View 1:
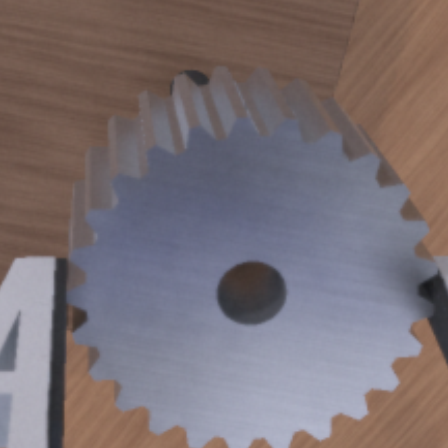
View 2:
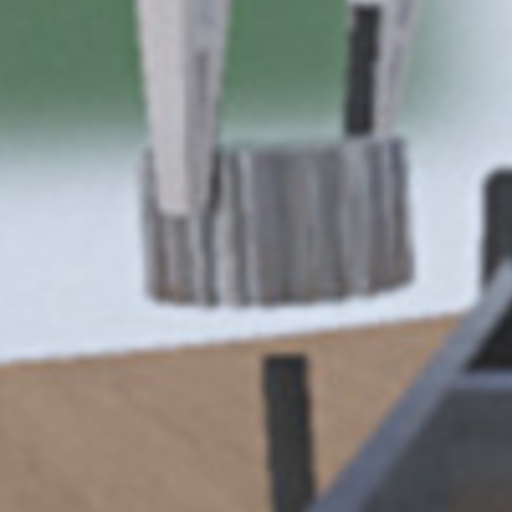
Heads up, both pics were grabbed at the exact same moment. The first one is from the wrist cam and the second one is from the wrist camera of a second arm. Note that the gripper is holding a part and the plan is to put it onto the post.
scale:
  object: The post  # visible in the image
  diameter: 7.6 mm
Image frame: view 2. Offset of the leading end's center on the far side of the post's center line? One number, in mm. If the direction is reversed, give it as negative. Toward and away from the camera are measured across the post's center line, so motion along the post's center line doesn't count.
-0.1
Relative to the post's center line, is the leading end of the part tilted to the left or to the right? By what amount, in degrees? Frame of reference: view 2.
0°
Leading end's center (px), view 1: (229, 220)
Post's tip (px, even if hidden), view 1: (221, 191)
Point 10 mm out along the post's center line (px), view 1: (229, 217)
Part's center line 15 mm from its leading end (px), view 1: (243, 266)
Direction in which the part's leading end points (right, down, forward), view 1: [0.00, -0.29, 0.96]
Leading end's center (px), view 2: (279, 289)
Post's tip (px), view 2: (284, 357)
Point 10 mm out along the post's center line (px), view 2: (280, 294)
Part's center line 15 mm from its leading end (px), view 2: (273, 193)
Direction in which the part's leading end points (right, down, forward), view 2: [0.06, 0.99, -0.11]
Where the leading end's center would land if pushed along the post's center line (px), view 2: (284, 357)
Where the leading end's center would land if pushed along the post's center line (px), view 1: (220, 191)
